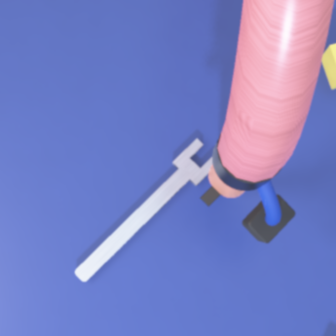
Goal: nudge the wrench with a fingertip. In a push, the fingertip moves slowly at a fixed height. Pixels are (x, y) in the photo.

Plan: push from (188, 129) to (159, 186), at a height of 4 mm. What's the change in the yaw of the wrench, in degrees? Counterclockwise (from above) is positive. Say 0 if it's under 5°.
0
